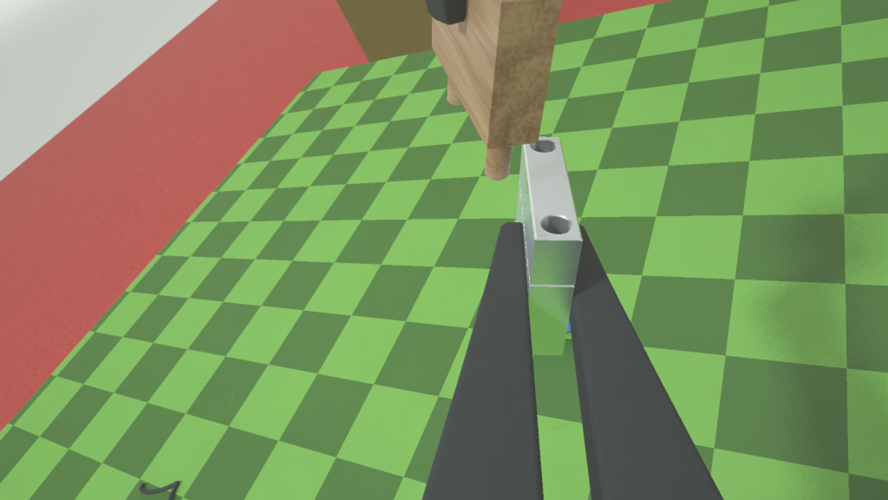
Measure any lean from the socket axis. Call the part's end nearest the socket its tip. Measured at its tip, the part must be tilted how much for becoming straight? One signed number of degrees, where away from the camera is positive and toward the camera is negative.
-4°
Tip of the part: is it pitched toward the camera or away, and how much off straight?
Away, 4°
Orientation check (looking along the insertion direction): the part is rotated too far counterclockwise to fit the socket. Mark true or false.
True
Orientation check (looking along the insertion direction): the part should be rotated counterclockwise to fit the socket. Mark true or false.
False
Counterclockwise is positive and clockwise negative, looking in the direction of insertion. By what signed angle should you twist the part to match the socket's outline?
-17°
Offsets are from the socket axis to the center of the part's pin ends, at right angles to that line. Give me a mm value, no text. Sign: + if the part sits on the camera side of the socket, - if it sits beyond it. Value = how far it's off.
-11
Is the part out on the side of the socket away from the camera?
Yes
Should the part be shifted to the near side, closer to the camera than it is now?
Yes
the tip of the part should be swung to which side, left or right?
right
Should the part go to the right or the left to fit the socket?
It should go to the right.
